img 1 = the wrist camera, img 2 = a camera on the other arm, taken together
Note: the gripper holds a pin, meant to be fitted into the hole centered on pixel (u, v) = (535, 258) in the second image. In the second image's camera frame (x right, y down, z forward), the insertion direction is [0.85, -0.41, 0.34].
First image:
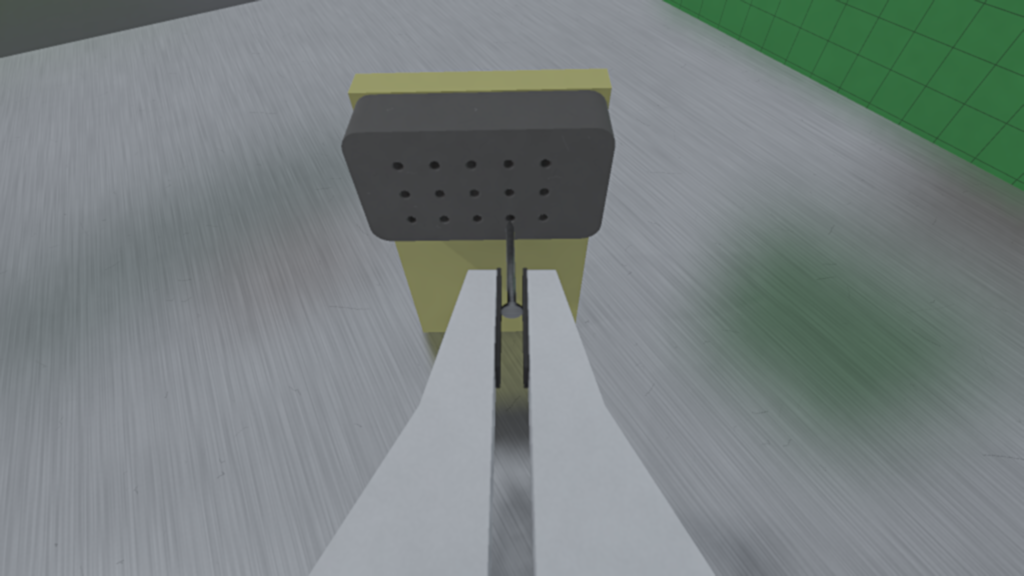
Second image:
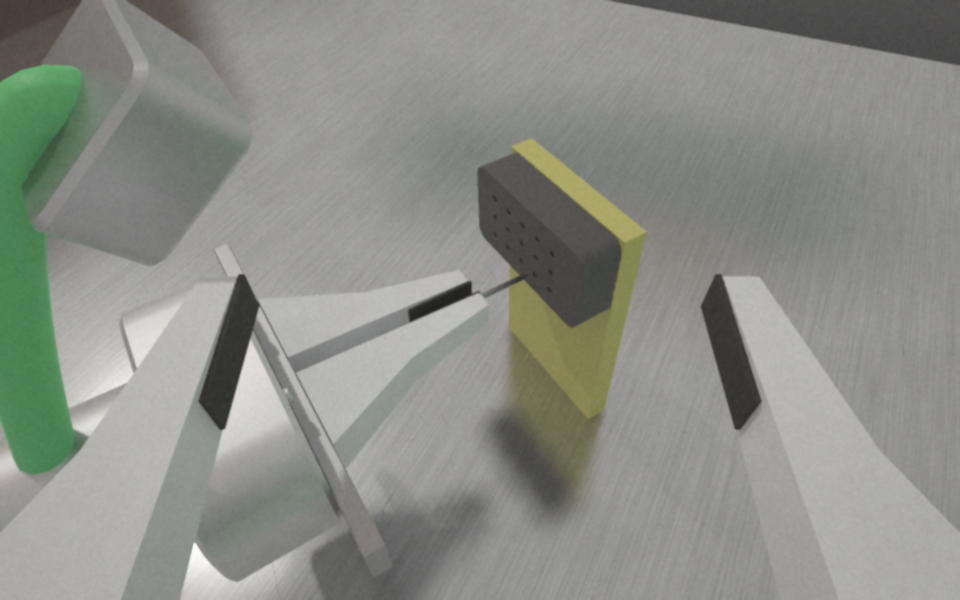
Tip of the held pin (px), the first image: (509, 220)
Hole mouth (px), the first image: (509, 193)
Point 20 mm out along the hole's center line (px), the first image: (509, 248)
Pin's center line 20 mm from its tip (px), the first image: (511, 274)
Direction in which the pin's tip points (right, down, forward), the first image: [-0.02, -0.77, 0.64]
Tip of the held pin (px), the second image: (528, 274)
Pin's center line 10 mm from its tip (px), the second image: (507, 284)
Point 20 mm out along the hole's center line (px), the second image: (491, 279)
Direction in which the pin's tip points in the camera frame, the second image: [0.83, -0.40, 0.38]
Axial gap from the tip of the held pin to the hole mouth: 2.8 mm
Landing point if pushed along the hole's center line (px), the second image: (534, 271)
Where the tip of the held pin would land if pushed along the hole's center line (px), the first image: (509, 213)
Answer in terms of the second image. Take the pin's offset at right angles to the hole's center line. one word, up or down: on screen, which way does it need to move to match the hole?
up
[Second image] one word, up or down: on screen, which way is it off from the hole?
down
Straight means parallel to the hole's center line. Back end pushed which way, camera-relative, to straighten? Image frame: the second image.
Away from the camera.
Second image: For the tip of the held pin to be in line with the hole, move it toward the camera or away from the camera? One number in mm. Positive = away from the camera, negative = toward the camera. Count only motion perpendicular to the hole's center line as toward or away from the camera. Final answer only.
-5.7
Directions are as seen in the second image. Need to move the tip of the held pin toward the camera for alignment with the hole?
Yes
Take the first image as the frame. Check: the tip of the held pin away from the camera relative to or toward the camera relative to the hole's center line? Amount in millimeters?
7.2 mm away
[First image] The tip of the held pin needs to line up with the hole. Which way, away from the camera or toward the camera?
Toward
